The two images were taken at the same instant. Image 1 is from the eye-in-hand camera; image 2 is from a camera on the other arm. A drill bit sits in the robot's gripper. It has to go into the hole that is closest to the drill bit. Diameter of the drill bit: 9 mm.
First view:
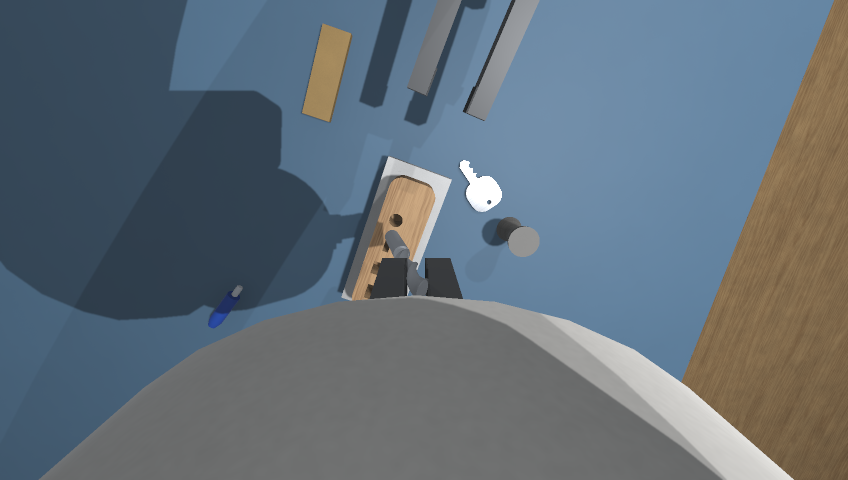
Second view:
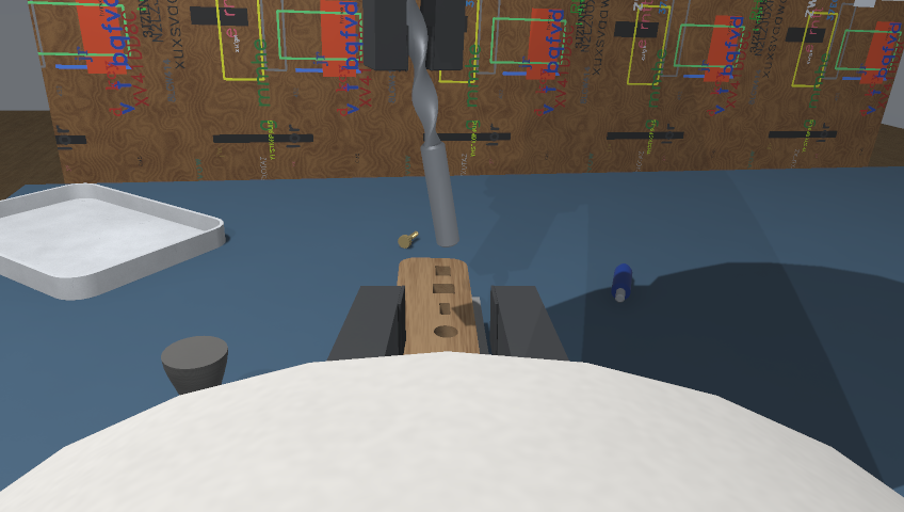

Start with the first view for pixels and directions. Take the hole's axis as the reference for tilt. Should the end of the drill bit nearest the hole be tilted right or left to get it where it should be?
right

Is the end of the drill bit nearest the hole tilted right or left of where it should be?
left

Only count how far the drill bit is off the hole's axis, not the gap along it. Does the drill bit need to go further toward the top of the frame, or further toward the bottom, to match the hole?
Further toward the top

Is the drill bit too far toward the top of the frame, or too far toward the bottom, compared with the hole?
Too far toward the bottom

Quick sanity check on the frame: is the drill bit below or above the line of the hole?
Below
